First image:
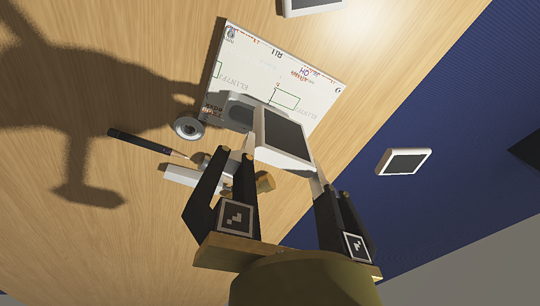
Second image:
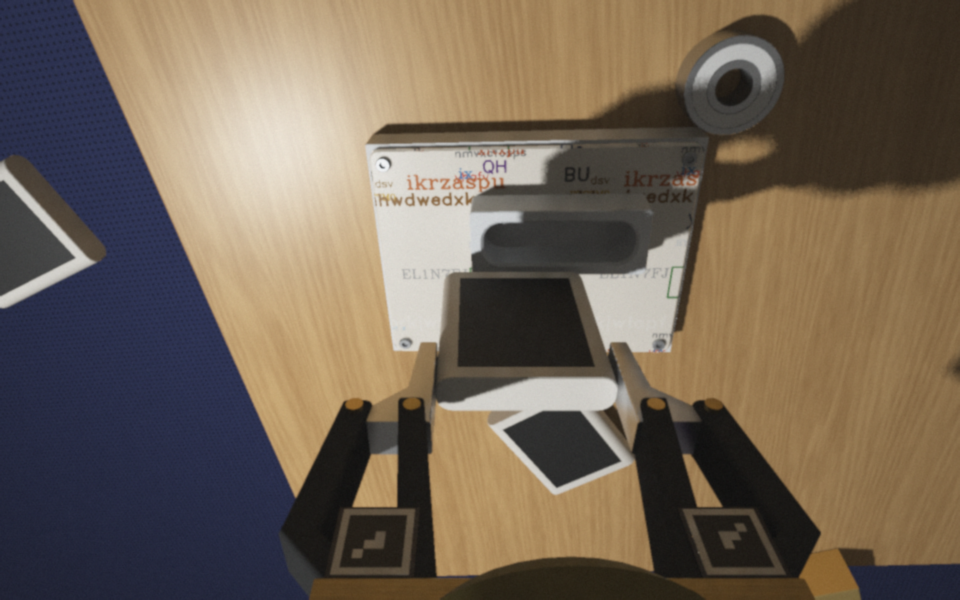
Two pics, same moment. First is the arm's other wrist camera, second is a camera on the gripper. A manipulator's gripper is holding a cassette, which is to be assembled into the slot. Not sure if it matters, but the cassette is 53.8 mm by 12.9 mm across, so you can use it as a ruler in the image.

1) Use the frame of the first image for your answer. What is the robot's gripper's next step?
Tilt the cassette's rear end 3° right, pivoting on its leading end. Twist it 2° counterclockwise, as seen from its rear end. Move the cassette 22.7 mm left and 2.1 mm farther from the camera. Then slide it straight in.
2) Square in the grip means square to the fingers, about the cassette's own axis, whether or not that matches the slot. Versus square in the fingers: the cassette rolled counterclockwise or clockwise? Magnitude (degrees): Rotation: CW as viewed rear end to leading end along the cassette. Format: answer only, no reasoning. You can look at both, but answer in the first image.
0°
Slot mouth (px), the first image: (256, 120)
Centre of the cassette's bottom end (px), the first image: (279, 119)
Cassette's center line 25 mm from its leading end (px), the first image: (281, 133)
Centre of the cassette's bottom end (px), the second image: (512, 285)
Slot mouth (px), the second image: (559, 244)
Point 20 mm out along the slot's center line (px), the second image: (562, 269)
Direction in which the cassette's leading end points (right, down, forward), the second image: [0.00, -0.53, 0.85]
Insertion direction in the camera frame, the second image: [0.06, -0.54, 0.84]
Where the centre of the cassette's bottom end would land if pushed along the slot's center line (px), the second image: (512, 276)
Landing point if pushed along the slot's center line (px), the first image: (278, 115)
